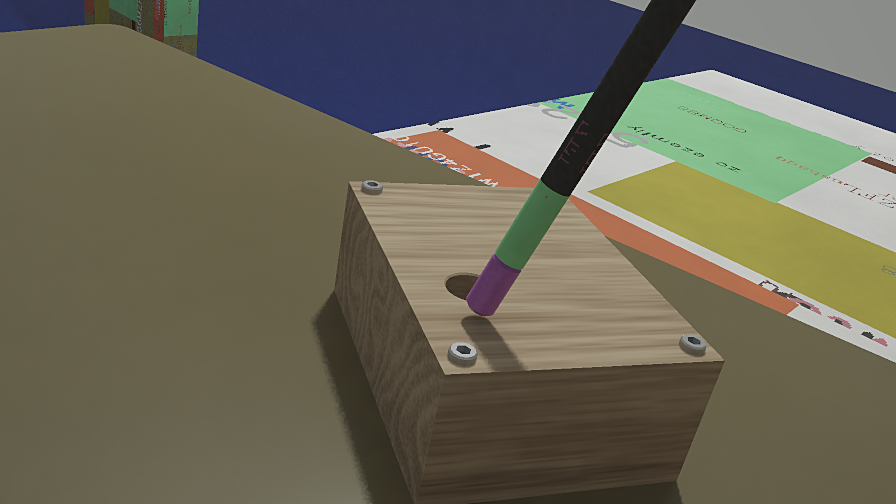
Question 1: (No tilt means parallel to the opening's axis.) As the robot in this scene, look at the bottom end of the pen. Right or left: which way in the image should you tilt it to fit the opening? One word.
right
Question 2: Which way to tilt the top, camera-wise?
Toward the camera.
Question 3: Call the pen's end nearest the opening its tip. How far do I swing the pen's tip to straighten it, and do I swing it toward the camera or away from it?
3°, away from the camera
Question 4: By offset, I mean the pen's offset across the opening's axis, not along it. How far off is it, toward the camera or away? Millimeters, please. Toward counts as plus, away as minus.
+13.8 mm
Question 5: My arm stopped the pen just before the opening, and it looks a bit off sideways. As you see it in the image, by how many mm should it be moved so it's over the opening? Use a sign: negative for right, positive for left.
+2.4 mm
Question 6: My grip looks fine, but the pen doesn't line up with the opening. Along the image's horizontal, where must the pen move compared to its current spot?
To the left of it.
